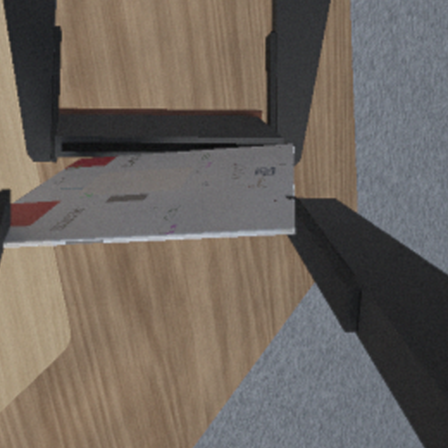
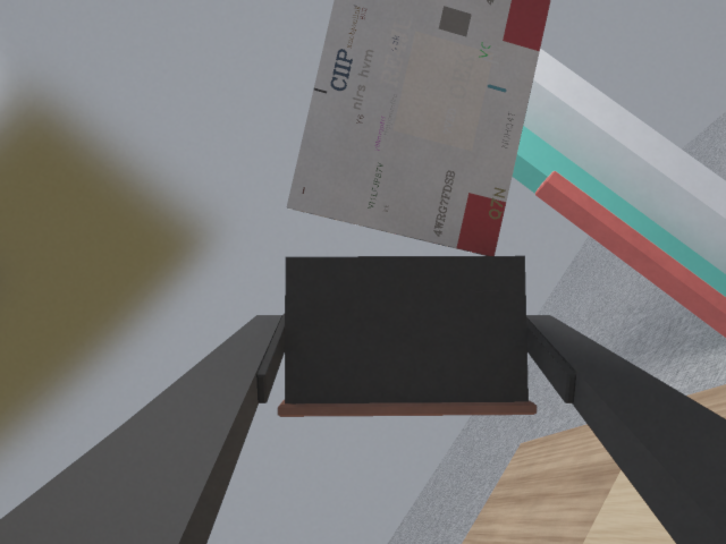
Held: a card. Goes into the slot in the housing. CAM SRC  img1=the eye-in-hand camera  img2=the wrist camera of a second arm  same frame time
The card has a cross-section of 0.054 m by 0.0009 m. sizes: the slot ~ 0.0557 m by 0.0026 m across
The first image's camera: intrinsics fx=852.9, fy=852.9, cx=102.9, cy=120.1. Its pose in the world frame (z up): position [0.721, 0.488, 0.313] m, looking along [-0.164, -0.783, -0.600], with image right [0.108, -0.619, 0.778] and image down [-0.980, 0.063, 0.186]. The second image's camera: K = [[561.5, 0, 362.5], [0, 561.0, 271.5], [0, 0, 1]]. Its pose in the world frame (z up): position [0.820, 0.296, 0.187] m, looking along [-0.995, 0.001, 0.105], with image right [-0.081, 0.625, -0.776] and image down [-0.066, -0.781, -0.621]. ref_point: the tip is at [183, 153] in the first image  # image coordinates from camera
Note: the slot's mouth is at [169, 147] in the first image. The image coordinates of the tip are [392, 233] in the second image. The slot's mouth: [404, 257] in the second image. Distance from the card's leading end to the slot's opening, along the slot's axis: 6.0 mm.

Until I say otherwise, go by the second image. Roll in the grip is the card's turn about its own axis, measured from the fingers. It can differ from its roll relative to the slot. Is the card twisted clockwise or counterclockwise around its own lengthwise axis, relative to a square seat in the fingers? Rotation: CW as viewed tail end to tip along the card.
Counterclockwise
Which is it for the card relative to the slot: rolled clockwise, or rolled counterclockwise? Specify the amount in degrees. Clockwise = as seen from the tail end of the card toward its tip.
Counterclockwise, 7°
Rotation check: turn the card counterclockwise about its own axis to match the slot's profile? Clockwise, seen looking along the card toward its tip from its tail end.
No
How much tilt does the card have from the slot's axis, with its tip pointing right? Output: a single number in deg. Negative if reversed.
-13
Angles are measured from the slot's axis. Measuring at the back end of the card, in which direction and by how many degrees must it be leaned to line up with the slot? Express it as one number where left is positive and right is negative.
+13°
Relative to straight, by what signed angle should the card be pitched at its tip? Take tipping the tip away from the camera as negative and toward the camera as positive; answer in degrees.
+2°
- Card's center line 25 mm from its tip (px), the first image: [169, 170]
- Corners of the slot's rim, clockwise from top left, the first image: [61, 141], [277, 143], [277, 153], [61, 151]
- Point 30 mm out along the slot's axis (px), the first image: [181, 174]
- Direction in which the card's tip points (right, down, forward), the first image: [0.21, -0.12, 0.97]
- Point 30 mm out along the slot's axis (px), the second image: [403, 139]
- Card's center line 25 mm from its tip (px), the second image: [414, 136]
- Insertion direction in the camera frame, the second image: [0.01, 1.00, -0.07]
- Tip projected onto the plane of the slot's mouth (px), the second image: [392, 257]
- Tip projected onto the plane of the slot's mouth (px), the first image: [180, 148]
